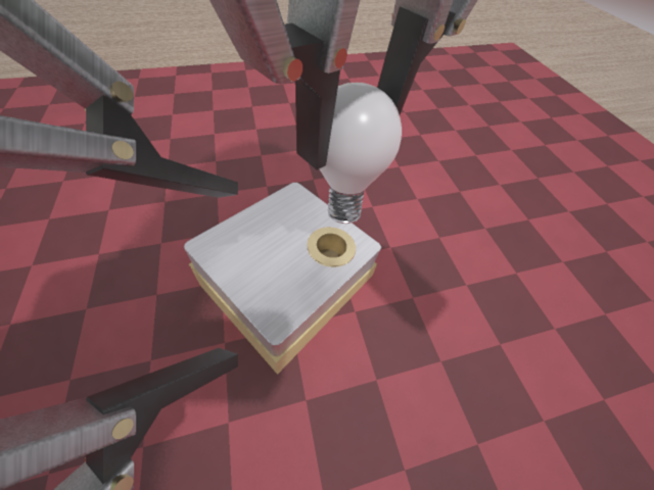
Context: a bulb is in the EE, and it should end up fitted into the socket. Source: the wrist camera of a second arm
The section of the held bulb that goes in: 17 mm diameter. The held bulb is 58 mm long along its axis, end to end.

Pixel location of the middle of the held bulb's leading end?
(343, 214)
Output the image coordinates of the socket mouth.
(331, 245)
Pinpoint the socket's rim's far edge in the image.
(334, 233)
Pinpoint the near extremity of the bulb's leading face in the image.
(341, 223)
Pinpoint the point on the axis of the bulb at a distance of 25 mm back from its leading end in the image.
(349, 168)
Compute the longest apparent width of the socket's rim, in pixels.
31
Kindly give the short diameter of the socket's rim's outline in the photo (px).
24
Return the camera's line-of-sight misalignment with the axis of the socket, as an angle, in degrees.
38
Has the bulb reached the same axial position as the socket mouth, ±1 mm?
No
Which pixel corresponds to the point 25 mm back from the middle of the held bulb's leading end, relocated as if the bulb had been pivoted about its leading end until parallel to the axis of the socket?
(353, 175)
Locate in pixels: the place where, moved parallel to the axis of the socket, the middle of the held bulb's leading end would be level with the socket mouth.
(335, 248)
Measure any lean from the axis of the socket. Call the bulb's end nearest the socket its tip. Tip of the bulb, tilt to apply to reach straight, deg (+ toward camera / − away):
-11°
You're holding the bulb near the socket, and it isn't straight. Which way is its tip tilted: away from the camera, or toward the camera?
toward
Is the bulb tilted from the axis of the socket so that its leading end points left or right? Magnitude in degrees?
5° right
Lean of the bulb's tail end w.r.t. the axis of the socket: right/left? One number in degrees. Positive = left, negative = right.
5
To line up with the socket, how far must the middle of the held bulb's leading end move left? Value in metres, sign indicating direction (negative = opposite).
0.0026
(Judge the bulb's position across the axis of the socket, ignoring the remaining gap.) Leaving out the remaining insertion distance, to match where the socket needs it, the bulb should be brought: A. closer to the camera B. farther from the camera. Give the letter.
B
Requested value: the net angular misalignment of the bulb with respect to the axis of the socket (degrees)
12
